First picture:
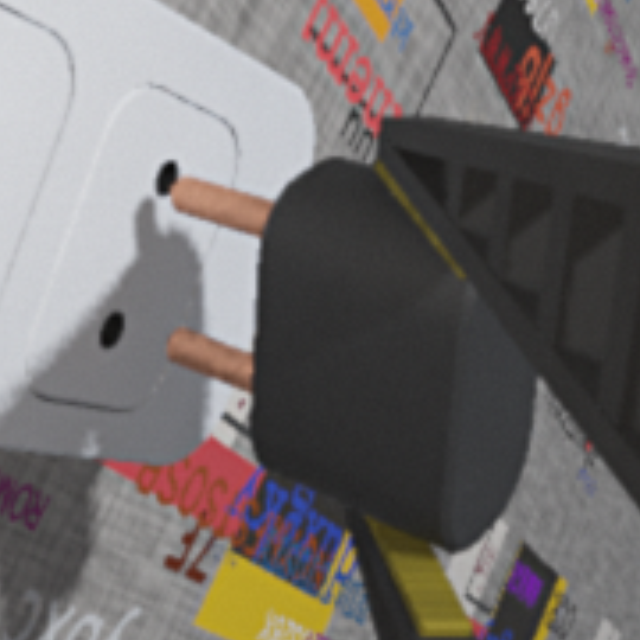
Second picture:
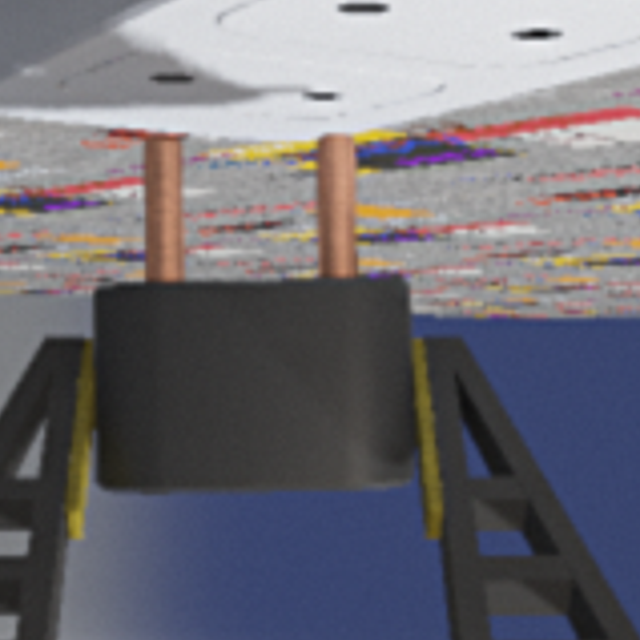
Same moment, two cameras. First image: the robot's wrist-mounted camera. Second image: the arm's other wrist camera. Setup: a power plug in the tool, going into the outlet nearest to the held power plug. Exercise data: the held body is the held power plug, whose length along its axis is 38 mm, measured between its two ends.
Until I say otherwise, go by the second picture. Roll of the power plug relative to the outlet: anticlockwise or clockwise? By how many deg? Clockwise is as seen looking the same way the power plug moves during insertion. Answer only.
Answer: anticlockwise, 29°

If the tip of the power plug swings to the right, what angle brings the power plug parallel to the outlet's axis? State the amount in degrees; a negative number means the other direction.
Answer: 2

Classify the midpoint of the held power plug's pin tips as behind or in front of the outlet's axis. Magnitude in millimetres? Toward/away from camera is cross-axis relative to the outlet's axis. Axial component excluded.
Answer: in front, 0.1 mm

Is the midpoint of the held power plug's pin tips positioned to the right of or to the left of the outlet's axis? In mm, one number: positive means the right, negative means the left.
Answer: 0.0

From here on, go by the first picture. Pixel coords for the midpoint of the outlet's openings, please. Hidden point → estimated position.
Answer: x=139, y=254

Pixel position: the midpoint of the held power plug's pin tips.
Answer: x=176, y=269

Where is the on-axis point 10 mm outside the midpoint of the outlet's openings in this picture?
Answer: x=209, y=282

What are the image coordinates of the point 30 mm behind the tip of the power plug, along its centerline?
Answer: x=422, y=355

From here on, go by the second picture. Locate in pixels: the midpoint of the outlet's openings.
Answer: x=249, y=87

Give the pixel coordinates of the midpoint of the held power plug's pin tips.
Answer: x=248, y=136

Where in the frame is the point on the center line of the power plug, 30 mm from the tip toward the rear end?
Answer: x=254, y=408

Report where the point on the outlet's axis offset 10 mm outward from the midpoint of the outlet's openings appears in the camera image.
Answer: x=247, y=177

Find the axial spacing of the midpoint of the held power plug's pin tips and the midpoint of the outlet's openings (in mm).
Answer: 5.5 mm

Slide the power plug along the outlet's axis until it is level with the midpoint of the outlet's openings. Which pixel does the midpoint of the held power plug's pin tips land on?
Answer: x=249, y=87

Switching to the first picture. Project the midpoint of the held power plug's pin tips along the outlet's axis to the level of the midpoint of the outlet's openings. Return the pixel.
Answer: x=139, y=253

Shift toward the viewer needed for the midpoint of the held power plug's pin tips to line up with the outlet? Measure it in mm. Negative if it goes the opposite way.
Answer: -0.1
